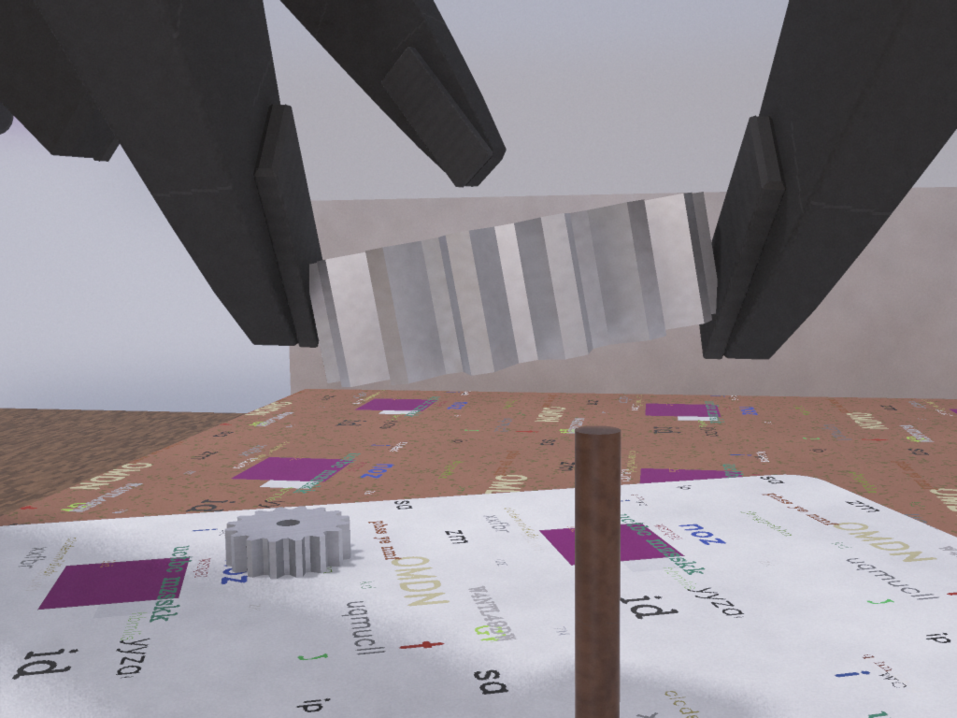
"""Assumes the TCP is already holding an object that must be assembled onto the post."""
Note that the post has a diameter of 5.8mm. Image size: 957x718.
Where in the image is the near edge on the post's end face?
[598, 434]
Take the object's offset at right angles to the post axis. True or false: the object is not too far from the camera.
True
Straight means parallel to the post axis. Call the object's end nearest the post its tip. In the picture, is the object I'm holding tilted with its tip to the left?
No
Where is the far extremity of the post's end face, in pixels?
[596, 425]
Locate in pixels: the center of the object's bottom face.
[522, 343]
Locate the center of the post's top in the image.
[597, 429]
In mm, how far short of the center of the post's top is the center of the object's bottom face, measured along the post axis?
13 mm
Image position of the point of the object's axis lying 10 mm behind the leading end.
[505, 250]
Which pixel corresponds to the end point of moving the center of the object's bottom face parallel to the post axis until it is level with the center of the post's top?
[522, 462]
